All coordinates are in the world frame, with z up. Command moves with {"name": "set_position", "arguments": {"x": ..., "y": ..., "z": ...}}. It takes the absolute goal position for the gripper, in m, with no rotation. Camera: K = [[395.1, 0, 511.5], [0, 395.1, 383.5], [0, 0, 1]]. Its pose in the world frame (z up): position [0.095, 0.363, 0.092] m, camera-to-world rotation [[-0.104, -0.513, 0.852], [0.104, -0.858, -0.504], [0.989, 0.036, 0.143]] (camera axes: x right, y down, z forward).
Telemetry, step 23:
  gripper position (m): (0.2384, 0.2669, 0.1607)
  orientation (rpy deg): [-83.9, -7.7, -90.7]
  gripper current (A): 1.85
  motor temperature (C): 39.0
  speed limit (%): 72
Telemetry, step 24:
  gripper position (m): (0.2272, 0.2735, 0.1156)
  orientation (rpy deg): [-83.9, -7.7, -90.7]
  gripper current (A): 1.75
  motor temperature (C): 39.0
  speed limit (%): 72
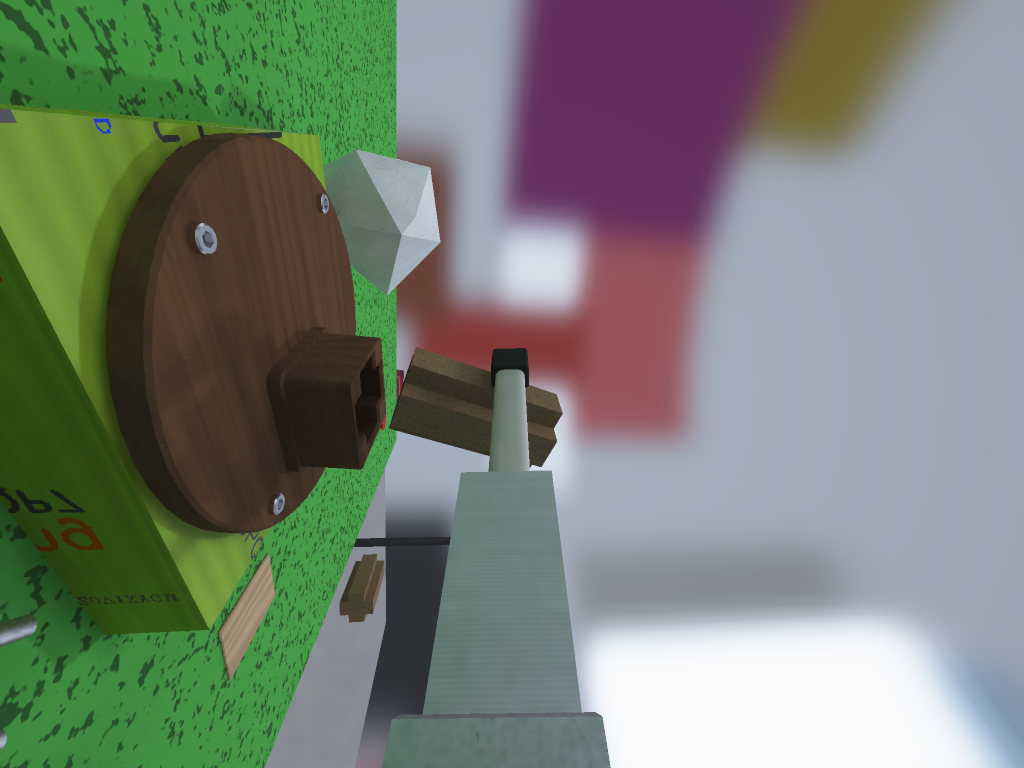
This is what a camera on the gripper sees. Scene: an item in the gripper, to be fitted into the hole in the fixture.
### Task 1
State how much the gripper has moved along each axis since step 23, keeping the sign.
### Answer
(-0.0112, 0.0066, -0.0451)

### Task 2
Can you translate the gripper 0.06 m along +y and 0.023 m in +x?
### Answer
{"name": "set_position", "arguments": {"x": 0.2502, "y": 0.3335, "z": 0.1156}}
